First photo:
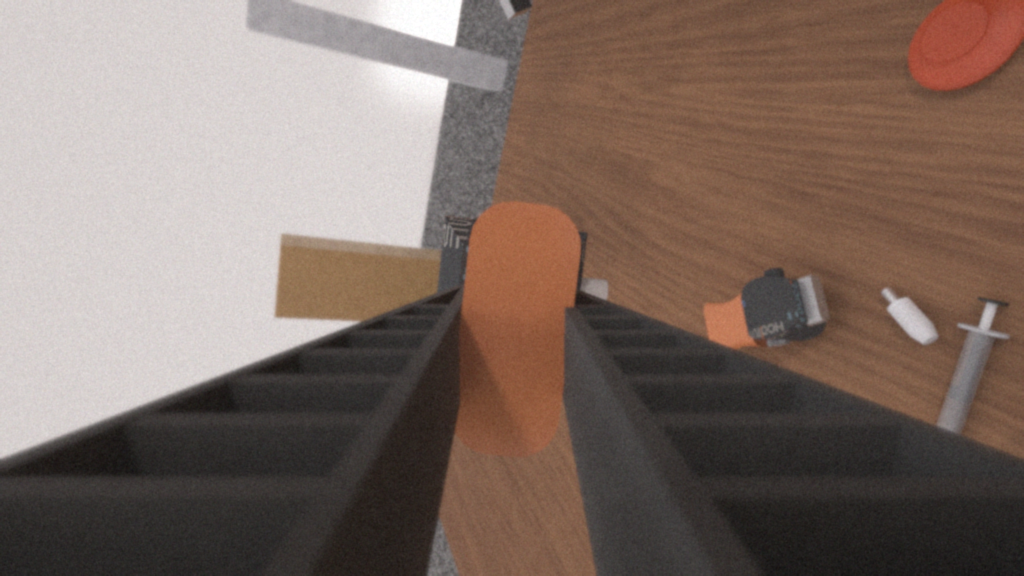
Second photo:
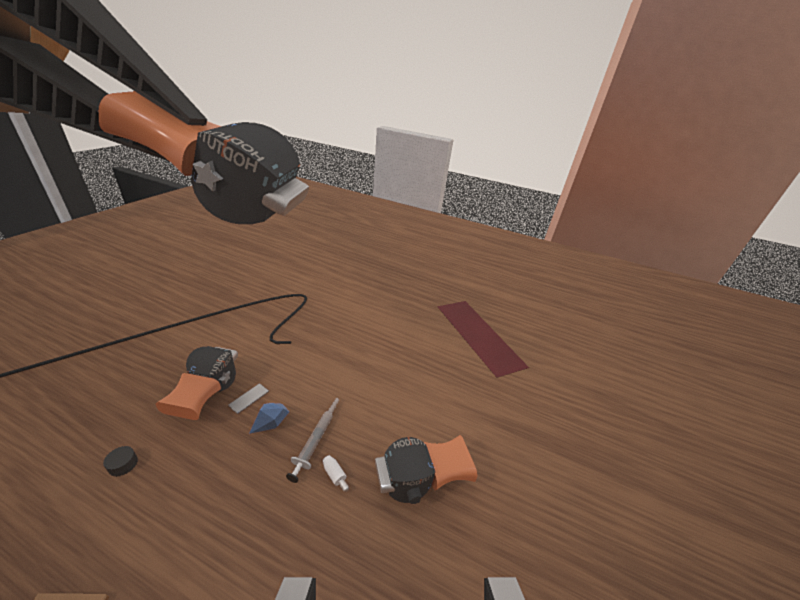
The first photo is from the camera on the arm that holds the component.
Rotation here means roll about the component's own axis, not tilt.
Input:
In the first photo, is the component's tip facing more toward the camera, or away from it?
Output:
away

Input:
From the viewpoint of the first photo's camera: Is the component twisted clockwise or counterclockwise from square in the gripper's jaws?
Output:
clockwise
